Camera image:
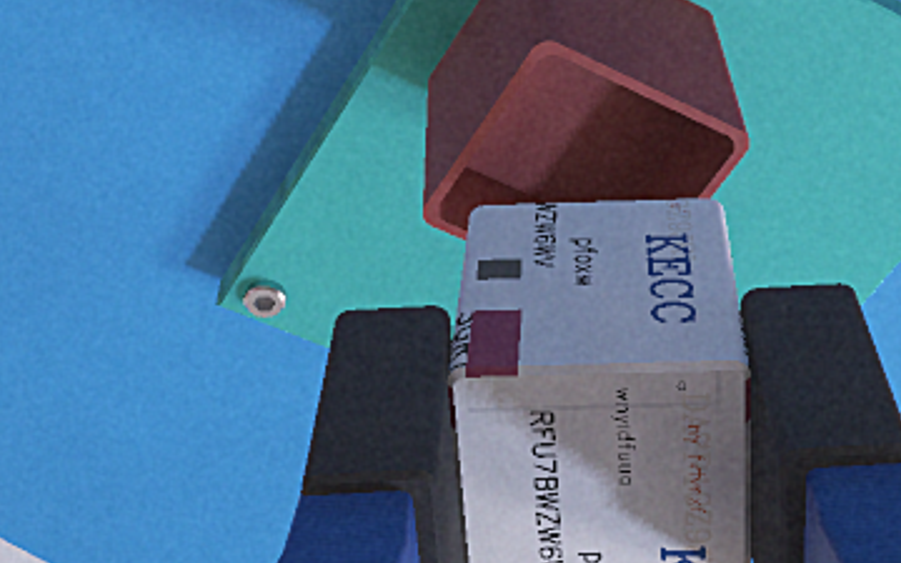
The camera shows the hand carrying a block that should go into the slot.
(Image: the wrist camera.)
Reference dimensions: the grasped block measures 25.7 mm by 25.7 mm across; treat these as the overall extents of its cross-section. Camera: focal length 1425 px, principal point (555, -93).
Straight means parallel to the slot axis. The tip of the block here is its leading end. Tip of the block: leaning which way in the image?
Right
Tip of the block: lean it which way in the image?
Left
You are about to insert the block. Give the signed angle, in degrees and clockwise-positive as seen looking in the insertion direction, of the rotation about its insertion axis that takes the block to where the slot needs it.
+34°
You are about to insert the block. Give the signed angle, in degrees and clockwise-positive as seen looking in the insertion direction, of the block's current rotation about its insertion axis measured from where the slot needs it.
-34°
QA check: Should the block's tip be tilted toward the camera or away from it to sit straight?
The tip should be tilted 7° toward the camera.
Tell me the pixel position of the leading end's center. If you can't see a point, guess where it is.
(600, 305)
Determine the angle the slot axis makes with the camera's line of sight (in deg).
38 degrees
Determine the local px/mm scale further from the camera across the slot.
6.8
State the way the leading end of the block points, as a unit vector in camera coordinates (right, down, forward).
[0.02, -0.35, 0.94]
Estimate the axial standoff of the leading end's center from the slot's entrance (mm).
21.0 mm
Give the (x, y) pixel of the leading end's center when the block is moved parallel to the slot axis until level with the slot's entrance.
(585, 179)
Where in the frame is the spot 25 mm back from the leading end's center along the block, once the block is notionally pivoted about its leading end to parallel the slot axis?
(624, 503)
